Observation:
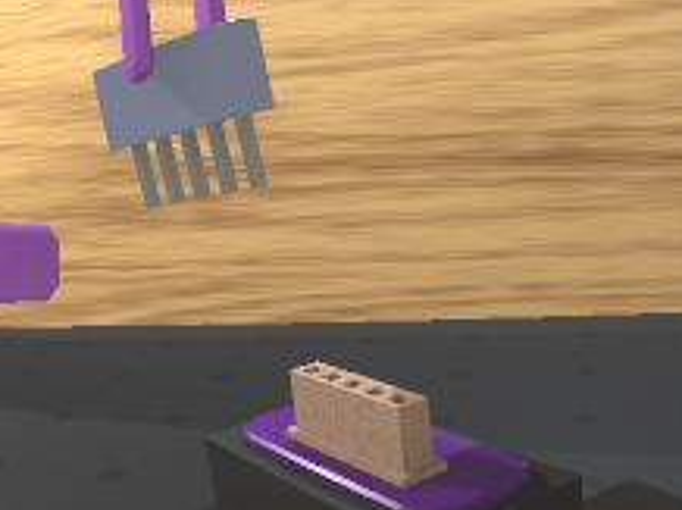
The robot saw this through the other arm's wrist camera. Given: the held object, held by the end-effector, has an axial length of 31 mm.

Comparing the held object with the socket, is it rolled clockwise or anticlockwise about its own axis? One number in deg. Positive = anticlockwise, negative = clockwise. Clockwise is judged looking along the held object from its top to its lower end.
16

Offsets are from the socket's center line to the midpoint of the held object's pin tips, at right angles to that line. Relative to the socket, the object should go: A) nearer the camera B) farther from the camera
B

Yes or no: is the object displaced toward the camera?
Yes

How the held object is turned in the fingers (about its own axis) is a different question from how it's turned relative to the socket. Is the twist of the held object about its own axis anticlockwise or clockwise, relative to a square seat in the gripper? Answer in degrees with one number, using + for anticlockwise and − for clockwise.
19

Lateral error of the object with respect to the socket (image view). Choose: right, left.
Left

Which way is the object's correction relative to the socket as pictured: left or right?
Right

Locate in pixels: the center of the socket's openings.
(354, 383)

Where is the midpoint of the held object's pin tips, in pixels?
(203, 197)

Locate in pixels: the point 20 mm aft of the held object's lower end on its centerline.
(180, 99)

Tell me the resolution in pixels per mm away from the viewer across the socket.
1.5

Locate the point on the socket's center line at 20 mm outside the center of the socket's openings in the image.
(345, 294)

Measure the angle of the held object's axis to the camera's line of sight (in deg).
86

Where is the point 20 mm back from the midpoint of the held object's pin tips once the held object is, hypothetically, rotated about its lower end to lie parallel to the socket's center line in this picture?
(194, 97)

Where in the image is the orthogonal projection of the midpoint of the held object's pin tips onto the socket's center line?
(335, 180)

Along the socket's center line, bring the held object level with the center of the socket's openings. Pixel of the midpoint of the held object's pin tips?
(229, 410)

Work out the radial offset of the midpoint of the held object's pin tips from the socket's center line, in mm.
28.7
